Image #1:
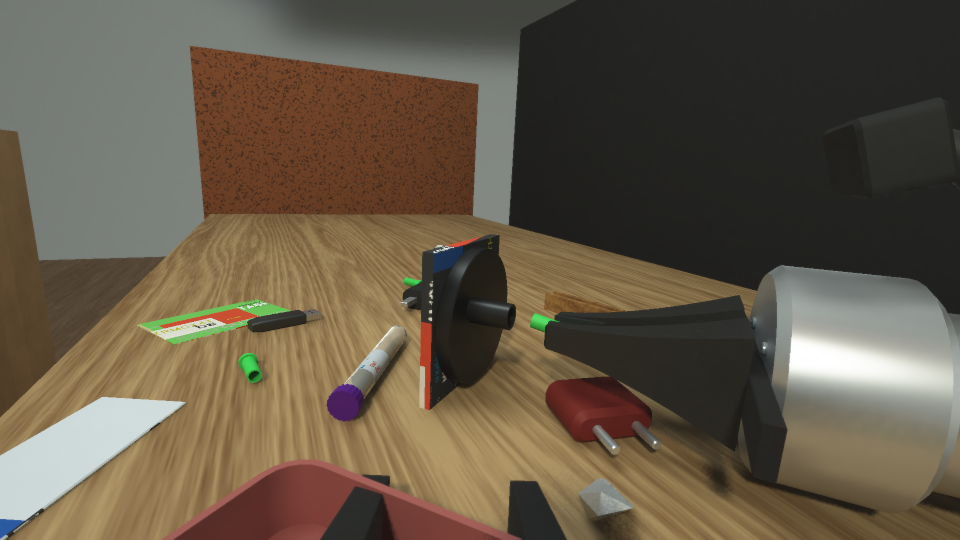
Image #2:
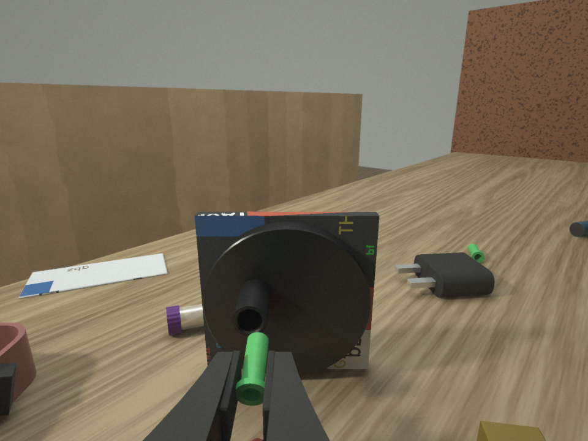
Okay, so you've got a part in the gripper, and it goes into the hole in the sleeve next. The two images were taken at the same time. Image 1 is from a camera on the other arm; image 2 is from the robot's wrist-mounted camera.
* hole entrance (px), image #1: (511, 317)
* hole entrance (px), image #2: (249, 321)
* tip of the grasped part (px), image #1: (533, 320)
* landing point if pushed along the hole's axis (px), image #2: (260, 323)
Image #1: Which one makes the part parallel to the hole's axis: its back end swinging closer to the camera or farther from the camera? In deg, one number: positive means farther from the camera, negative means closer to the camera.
-3
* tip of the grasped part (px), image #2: (258, 340)
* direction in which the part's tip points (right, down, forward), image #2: [0.01, -0.47, 0.88]
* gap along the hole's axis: 9.8 mm
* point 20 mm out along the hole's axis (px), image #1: (551, 324)
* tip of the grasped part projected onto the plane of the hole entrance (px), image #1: (514, 316)
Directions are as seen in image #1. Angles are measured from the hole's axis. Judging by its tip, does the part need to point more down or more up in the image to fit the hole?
down
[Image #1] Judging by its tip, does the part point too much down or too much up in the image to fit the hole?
up
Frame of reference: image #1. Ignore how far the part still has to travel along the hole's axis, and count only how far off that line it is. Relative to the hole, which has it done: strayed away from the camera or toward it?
away
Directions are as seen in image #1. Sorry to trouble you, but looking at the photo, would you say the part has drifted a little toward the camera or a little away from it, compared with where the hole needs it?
away
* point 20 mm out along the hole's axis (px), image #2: (242, 357)
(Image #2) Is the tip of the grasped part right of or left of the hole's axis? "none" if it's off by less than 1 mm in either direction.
right
